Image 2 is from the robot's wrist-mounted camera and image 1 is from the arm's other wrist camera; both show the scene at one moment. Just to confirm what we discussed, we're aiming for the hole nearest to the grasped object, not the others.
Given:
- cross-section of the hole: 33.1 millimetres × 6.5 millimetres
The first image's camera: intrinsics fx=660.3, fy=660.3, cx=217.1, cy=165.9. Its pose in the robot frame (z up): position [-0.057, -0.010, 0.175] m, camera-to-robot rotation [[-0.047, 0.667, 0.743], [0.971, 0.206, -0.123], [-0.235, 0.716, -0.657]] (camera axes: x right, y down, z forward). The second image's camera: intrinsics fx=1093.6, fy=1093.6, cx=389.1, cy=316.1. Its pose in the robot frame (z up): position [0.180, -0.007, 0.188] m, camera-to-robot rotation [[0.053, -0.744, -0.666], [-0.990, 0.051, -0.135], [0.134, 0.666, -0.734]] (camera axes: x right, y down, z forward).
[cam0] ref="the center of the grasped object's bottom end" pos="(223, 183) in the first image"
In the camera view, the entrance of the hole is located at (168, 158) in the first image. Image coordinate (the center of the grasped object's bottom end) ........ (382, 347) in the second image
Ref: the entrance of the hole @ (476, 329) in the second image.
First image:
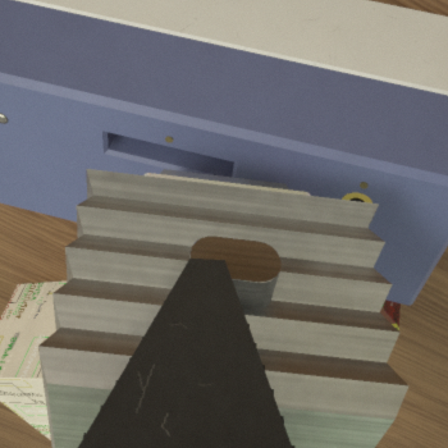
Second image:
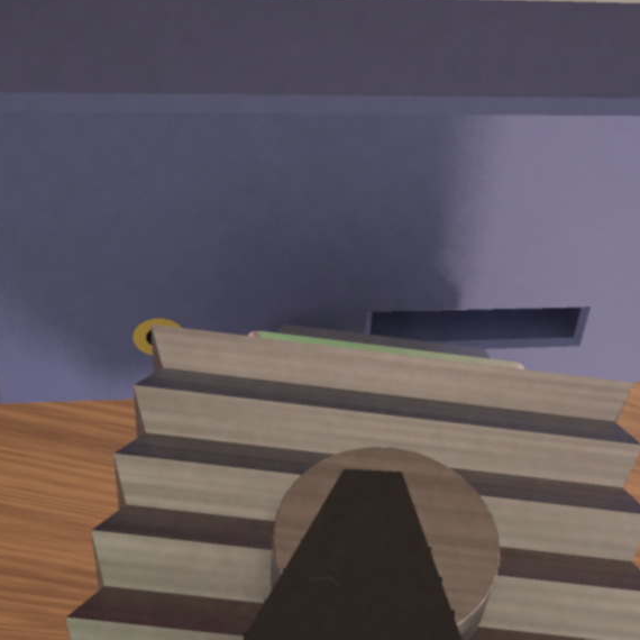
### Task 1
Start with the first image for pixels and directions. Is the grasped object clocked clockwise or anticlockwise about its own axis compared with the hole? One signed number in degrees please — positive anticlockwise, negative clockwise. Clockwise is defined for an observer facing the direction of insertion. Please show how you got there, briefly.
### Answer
Across its leading end, its midline runs from (163, 175) to (283, 190)
Matched to the hole, that would run from (163, 177) to (283, 189)
So it's rolled about 2° clockwise
=> -2
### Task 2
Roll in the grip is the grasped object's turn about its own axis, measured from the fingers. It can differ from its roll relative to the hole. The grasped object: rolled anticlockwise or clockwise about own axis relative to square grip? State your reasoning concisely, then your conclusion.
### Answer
Across its leading end, its midline runs from (163, 175) to (283, 190)
Square in the fingers, that would run from (163, 179) to (284, 186)
So it's rolled about 6° clockwise
=> clockwise
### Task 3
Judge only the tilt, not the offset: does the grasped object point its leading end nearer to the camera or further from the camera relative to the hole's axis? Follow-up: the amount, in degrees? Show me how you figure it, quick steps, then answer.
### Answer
Leading end at (223, 183)
20 mm back along its center line: (219, 246)
If it were straight, that would be at (203, 247)
The difference has a component of 4.5 px nearer to the camera
At about 2.51 px/mm, that's 4.5 / 2.51 = 1.8 mm
Its rear end leans asin(1.8 / 20) = 5° that way, so its leading end points further from the camera
=> 5 degrees further
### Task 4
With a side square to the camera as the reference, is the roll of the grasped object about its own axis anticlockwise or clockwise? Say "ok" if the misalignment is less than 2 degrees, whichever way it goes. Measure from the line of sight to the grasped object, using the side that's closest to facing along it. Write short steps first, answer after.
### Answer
Across its leading end, its midline runs from (163, 175) to (283, 190)
Square to the camera, that would run from (163, 179) to (284, 186)
So it's rolled about 5° clockwise
=> clockwise
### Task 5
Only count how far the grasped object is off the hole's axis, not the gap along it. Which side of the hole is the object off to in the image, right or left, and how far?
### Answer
Right, 15.1 mm
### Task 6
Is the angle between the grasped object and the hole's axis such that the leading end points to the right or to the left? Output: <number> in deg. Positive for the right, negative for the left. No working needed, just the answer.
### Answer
-10
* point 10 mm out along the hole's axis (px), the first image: (157, 187)
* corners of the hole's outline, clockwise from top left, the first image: (106, 134), (233, 164), (230, 181), (107, 151)
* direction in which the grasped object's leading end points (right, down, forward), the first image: [0.05, -0.70, 0.71]
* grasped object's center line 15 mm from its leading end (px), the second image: (376, 424)
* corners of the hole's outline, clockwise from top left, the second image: (373, 316), (583, 311), (574, 341), (369, 347)
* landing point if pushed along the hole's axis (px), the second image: (379, 330)
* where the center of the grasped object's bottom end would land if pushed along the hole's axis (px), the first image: (227, 172)
